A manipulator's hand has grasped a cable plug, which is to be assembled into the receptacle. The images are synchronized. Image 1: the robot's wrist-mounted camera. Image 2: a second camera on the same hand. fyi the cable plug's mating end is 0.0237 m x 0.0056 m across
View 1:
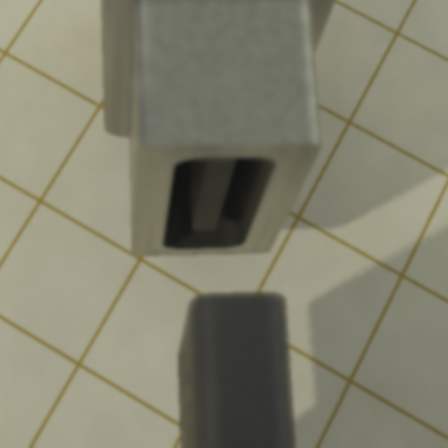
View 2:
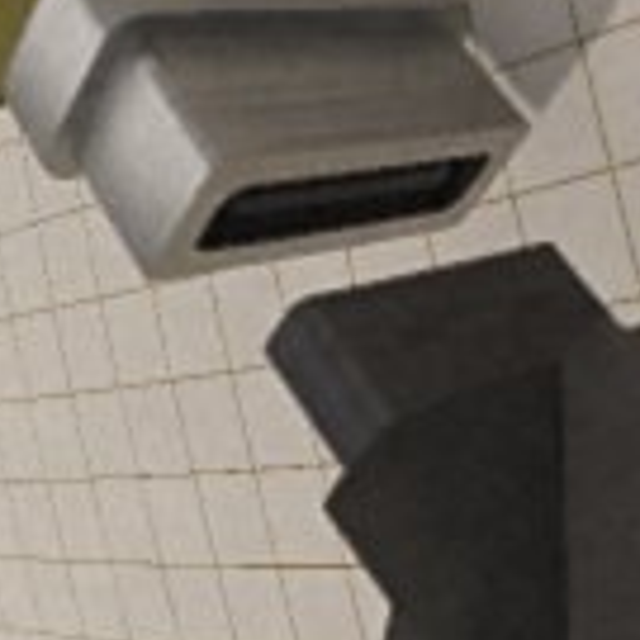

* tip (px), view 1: (225, 327)
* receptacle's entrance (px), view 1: (213, 208)
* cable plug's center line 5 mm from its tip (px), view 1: (229, 407)
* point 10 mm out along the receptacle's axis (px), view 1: (219, 359)
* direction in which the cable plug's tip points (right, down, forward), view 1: [-0.03, -0.91, 0.41]
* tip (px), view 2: (417, 292)
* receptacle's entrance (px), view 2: (353, 200)
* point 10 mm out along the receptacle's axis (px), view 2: (440, 317)
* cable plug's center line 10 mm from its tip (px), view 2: (512, 417)
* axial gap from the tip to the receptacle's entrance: 8.1 mm
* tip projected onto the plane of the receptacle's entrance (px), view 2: (346, 197)
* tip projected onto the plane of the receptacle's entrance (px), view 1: (219, 204)
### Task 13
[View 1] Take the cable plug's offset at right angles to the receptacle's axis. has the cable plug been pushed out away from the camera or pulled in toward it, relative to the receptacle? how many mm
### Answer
pulled in toward the camera, 0.8 mm
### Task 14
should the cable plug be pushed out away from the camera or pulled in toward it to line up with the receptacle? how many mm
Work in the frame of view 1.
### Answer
pushed out away from the camera, 0.8 mm
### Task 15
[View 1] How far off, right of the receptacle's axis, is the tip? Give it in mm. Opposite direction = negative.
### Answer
+0.5
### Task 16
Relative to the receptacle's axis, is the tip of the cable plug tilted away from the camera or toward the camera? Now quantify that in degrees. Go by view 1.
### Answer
0°
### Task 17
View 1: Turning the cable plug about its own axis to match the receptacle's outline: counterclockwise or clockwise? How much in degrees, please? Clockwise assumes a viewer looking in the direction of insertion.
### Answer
1° clockwise
